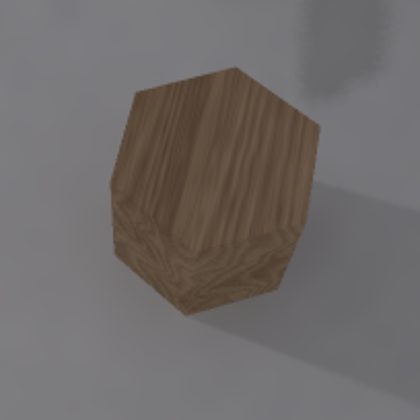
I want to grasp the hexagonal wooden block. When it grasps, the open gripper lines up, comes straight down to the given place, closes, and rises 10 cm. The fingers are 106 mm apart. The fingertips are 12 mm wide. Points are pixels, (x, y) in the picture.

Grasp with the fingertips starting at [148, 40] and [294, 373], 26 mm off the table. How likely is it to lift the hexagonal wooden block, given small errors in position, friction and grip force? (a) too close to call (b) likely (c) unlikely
b
